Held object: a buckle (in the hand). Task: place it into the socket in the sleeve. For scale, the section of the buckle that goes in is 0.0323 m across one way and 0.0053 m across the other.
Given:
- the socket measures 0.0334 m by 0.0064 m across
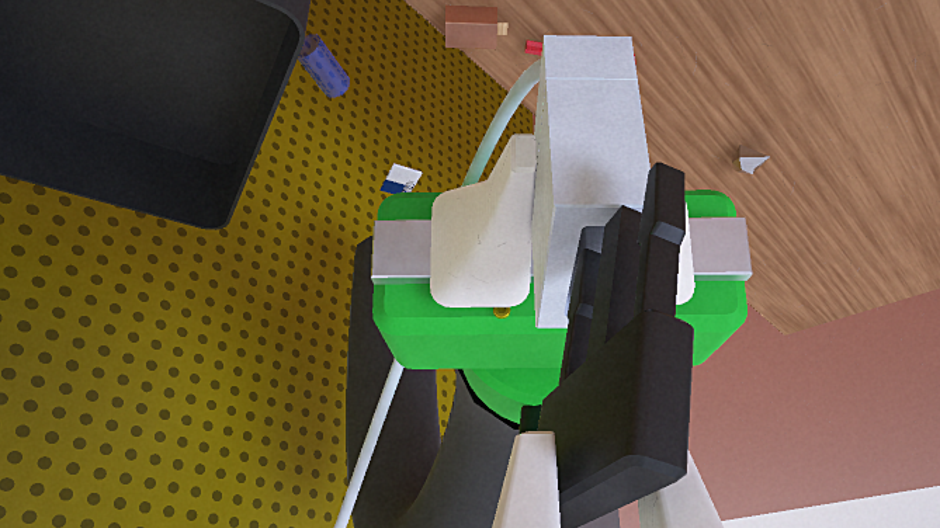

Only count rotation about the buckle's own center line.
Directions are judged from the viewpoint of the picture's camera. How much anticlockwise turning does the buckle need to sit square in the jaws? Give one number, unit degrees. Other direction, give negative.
20
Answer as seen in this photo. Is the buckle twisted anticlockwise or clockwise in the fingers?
clockwise
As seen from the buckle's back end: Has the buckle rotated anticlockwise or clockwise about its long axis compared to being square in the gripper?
clockwise
